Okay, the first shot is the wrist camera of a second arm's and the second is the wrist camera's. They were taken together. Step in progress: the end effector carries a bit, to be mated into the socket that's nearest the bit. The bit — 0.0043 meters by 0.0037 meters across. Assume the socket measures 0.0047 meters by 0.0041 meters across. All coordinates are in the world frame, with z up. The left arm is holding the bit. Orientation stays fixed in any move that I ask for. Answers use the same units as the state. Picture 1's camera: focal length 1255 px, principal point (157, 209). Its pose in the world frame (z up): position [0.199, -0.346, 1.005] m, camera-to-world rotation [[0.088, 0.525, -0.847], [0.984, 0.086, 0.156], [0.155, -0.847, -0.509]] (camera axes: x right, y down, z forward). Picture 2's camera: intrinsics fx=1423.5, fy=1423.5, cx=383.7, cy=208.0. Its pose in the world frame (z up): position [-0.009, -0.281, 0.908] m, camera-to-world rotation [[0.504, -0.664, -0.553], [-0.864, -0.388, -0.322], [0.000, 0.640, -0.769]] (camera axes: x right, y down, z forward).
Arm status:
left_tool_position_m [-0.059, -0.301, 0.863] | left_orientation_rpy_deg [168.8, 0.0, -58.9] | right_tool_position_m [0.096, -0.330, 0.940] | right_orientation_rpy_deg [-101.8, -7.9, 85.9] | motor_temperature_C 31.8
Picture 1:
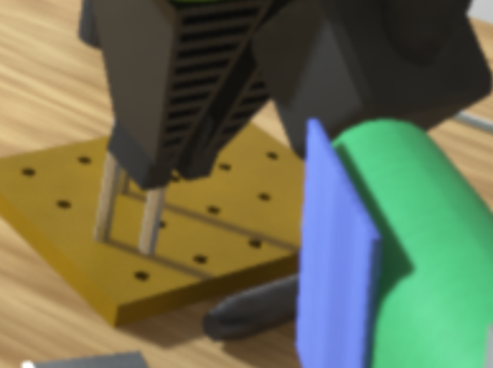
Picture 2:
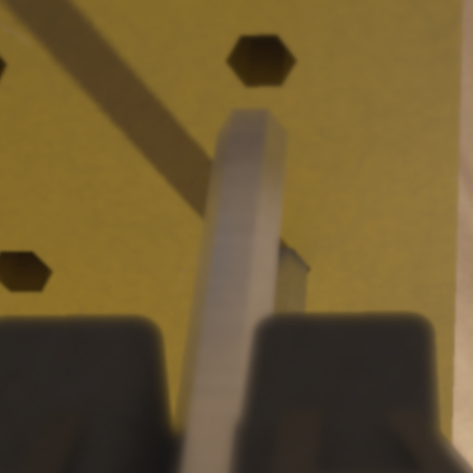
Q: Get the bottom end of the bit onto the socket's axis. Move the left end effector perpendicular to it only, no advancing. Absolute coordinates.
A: [-0.059, -0.301, 0.863]
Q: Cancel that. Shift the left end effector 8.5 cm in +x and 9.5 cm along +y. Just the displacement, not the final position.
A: [0.085, 0.095, 0.000]
